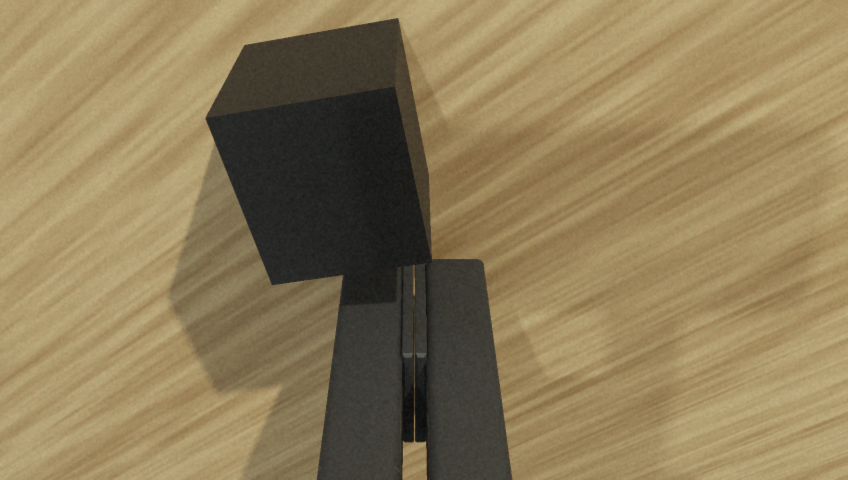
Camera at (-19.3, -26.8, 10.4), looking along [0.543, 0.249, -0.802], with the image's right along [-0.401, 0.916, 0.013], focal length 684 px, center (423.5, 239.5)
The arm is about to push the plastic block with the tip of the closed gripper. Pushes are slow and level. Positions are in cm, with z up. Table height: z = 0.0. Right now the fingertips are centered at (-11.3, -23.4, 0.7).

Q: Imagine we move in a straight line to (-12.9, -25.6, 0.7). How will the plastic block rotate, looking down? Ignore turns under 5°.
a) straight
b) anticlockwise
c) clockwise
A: c
